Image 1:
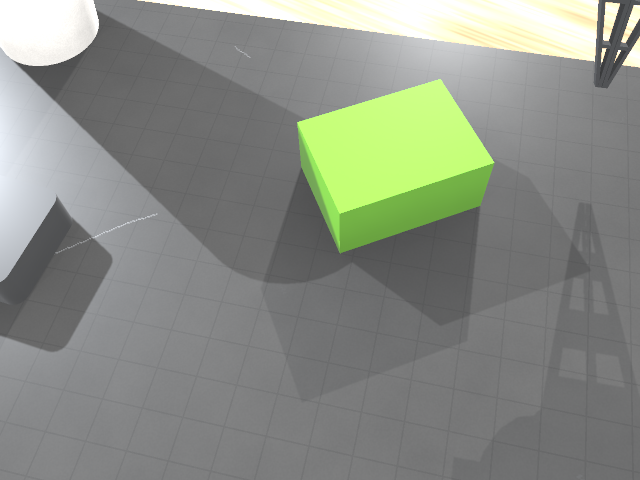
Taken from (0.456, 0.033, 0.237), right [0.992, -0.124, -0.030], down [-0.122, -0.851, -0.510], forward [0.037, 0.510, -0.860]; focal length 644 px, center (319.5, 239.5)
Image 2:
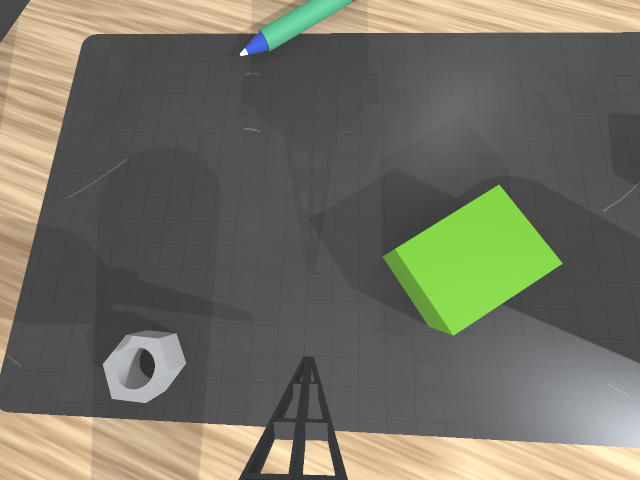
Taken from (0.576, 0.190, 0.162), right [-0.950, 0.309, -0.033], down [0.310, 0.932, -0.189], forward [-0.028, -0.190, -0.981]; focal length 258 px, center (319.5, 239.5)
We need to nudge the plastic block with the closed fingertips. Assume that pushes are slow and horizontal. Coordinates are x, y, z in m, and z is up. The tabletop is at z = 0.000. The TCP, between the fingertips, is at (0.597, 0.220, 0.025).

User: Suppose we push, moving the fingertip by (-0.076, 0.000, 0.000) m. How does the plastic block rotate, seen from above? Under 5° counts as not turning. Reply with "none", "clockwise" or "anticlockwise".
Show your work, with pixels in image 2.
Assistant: The push goes from (308, 360) to (451, 311).
In image 2, it goes mostly right.
The center of mass is at (462, 259). Projected to the push's height, it's at (471, 257).
The push's line passes below the center of mass.
Pushing right, below the center of mass, turns it counterclockwise.
Answer: anticlockwise

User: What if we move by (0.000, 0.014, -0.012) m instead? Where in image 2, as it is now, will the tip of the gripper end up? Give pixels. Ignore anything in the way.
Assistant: (318, 380)

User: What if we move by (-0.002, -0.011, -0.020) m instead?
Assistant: (309, 331)
